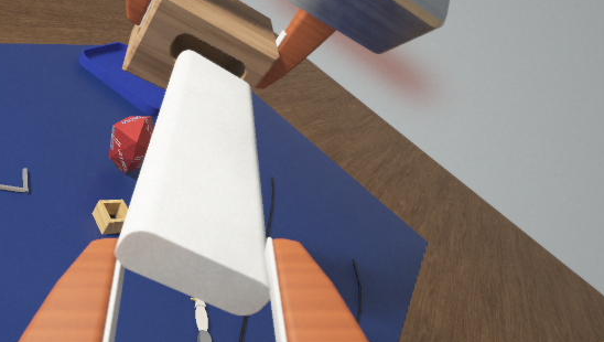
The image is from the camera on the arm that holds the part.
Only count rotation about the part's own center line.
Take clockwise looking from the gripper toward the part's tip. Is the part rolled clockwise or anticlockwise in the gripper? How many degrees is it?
Clockwise, 29°
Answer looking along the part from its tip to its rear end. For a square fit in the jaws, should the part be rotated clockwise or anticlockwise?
Clockwise
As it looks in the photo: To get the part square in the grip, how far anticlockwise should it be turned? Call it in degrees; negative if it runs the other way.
+29
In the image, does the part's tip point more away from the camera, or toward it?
Away
